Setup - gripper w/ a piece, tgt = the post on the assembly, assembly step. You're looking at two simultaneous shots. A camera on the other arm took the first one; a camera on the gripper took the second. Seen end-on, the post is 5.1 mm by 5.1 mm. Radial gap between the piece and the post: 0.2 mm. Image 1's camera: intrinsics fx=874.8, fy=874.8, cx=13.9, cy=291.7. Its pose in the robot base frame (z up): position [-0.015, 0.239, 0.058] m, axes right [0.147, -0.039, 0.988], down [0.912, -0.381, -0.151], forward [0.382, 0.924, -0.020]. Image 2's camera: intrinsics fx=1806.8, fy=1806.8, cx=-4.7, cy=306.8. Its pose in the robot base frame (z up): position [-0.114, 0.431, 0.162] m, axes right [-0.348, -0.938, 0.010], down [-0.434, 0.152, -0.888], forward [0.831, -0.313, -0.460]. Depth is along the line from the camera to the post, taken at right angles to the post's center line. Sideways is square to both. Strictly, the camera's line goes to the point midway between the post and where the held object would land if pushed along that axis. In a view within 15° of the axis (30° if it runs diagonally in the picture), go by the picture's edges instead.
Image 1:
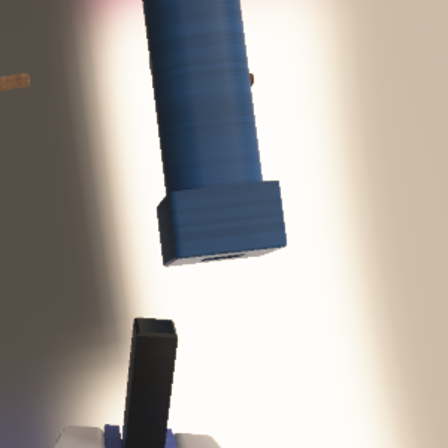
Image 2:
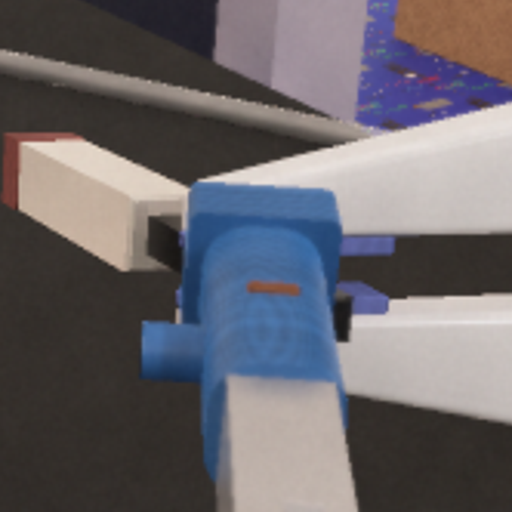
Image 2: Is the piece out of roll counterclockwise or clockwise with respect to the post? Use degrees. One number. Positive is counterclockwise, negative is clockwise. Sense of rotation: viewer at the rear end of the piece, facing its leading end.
+2
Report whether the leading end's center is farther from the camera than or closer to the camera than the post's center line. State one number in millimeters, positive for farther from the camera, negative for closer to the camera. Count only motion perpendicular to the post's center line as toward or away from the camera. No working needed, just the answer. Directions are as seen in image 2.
-16
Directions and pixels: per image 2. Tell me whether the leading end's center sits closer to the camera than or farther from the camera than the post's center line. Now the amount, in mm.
closer, 16 mm
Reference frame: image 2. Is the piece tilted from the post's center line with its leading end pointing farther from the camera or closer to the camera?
farther
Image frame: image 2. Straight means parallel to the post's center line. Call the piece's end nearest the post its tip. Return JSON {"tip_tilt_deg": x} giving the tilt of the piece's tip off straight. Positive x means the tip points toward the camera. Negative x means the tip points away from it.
{"tip_tilt_deg": -18}
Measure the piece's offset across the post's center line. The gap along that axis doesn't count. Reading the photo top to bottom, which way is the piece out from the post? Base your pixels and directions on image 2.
Toward the top
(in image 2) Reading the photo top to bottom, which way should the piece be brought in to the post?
Toward the bottom
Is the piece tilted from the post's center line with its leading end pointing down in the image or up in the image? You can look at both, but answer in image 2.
up
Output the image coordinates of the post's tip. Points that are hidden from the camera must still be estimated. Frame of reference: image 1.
(155, 325)
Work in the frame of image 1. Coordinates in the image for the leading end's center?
(222, 257)
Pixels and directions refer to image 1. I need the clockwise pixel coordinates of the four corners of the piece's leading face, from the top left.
(162, 267), (175, 259), (290, 246), (263, 256)
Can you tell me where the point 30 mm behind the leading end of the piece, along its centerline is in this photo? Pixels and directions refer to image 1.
(195, 40)
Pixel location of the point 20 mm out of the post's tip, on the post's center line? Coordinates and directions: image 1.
(173, 168)
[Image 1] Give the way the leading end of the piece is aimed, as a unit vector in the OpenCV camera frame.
[0.11, 0.99, -0.05]
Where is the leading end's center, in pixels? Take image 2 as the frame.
(256, 251)
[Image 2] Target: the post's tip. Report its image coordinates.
(332, 321)
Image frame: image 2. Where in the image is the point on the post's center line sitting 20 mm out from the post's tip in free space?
(438, 376)
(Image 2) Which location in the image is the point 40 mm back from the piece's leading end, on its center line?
(276, 446)
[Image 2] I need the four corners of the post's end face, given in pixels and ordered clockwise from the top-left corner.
(314, 299), (355, 297), (351, 343), (309, 346)
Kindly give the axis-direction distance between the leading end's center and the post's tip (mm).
5 mm
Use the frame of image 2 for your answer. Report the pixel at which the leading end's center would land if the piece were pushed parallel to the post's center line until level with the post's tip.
(233, 239)
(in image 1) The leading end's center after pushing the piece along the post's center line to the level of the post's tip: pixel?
(217, 291)
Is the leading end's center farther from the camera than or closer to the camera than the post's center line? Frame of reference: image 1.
farther
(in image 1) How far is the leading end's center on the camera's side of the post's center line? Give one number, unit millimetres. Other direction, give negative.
-14
